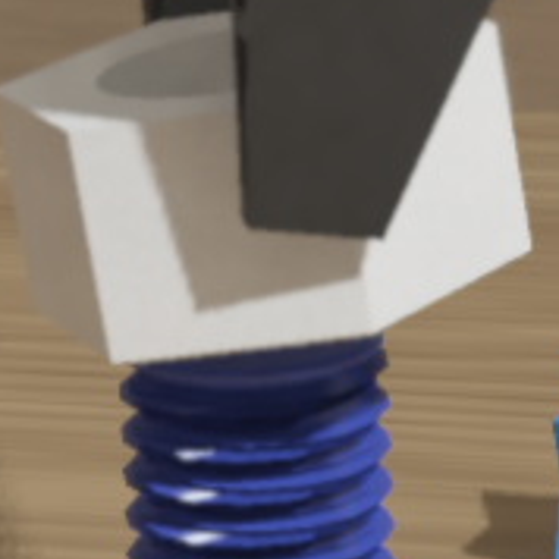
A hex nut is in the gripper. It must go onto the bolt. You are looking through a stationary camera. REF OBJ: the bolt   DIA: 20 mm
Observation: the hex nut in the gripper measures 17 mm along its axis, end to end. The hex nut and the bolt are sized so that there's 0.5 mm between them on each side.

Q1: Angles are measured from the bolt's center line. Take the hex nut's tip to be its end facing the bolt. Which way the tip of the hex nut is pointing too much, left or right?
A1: It points too much to the right.

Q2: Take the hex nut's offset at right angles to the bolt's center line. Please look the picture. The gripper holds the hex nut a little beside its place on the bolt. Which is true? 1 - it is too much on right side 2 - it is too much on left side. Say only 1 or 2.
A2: 1

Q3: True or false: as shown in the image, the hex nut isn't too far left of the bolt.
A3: True
